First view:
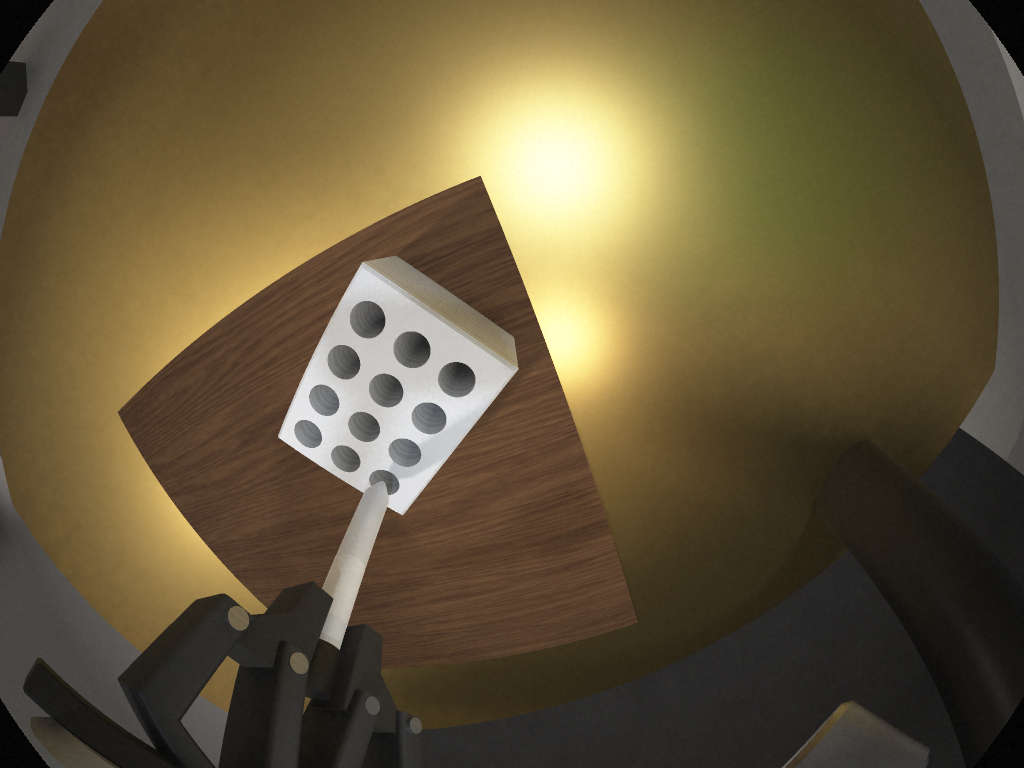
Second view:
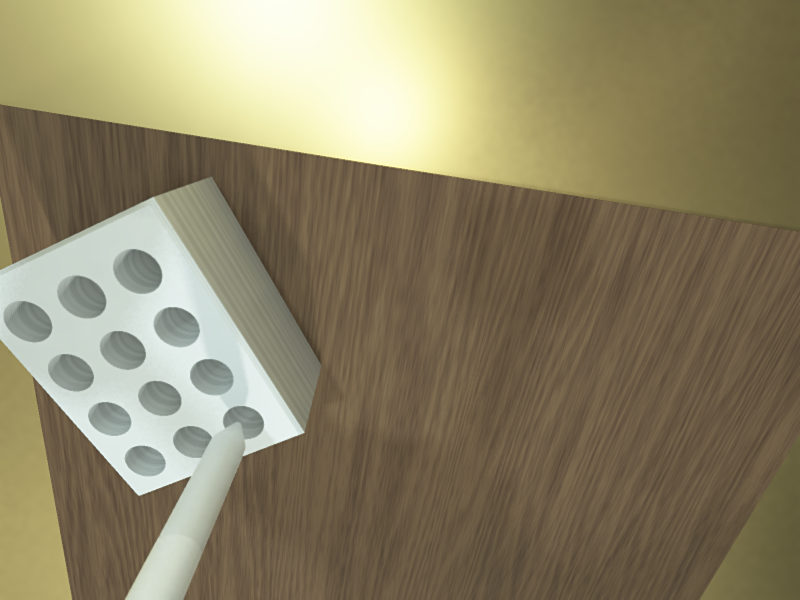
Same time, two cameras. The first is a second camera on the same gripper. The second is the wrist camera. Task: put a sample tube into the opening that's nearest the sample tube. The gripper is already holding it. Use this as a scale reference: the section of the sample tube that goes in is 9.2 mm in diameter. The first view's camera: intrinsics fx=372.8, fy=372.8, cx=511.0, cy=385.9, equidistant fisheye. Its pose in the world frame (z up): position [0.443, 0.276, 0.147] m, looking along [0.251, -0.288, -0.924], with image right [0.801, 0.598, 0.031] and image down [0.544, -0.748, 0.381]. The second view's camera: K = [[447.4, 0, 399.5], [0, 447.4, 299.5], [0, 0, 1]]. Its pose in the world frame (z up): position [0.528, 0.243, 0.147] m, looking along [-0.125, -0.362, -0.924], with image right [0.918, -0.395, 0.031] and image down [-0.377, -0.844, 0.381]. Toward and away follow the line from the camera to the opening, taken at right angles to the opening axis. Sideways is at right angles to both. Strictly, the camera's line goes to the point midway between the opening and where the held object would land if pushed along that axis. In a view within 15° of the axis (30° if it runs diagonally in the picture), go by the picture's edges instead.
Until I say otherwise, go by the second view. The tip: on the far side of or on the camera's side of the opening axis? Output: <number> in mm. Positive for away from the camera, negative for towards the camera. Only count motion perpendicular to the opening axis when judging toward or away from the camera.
0

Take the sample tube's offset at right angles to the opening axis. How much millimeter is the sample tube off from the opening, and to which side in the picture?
1 mm to the left

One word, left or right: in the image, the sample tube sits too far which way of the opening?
left
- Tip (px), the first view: (382, 483)
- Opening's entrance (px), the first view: (384, 482)
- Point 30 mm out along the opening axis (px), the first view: (361, 539)
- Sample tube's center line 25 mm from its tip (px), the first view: (363, 530)
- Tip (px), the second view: (237, 425)
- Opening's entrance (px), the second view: (243, 422)
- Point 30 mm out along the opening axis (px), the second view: (204, 506)
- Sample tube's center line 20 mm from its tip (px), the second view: (212, 478)
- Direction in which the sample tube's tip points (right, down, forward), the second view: [-0.03, -0.38, 0.92]
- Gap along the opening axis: 2 mm
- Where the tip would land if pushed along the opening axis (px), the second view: (239, 420)
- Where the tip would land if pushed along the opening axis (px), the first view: (383, 480)
